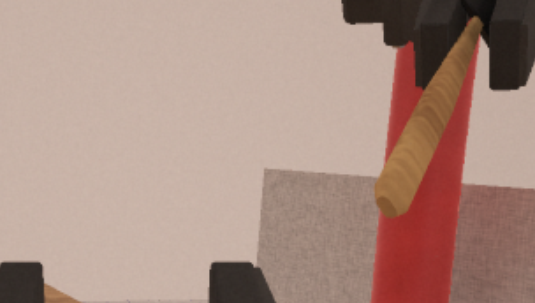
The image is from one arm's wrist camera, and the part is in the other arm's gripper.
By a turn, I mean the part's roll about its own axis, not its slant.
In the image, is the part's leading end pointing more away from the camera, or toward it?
Toward

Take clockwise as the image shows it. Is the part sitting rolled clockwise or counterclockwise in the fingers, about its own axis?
Counterclockwise

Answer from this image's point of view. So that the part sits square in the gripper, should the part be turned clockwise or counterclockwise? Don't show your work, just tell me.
Clockwise

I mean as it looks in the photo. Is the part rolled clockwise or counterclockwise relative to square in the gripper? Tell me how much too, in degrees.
Counterclockwise, 28.1°
